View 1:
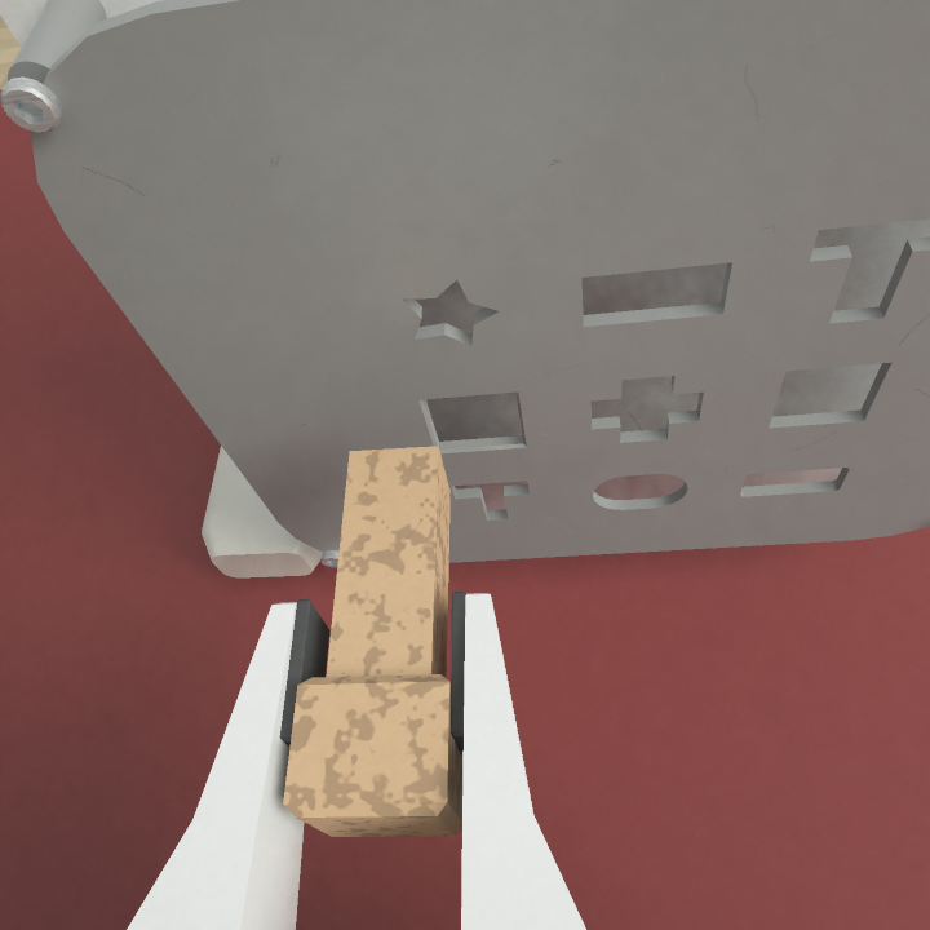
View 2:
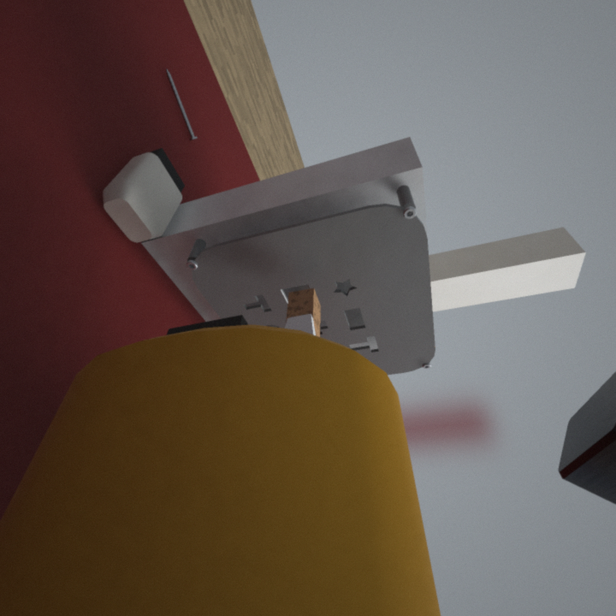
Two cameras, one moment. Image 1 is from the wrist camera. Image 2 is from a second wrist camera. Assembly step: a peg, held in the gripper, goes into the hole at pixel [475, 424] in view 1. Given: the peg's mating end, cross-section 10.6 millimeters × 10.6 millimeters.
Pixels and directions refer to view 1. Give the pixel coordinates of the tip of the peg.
(402, 472)
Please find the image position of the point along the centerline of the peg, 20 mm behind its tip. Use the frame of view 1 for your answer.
(392, 627)
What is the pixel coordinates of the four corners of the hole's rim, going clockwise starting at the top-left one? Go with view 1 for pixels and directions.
(422, 401), (515, 394), (523, 446), (438, 452)
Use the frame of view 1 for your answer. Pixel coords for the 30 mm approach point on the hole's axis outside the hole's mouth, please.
(474, 638)
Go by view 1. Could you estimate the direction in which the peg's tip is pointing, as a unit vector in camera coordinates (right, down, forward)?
[0.01, -0.85, 0.53]
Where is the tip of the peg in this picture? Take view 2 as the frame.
(304, 299)
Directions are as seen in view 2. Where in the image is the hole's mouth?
(298, 296)
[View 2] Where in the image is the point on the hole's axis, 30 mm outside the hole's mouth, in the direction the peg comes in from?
(294, 350)
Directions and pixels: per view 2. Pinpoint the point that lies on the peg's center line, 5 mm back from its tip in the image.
(304, 307)
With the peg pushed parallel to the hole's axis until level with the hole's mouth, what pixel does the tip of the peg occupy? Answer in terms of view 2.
(305, 281)
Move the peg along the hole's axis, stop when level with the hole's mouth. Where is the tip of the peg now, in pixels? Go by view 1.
(406, 402)
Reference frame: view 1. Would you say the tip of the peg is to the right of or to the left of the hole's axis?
Left
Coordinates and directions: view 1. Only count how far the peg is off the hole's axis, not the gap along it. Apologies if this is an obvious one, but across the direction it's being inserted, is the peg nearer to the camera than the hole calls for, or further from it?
nearer
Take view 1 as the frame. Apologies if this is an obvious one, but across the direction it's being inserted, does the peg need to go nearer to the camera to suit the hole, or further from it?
further
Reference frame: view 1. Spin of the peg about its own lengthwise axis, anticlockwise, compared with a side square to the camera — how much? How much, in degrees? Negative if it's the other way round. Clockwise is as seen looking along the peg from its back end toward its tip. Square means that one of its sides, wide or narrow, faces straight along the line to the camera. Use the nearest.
12.2
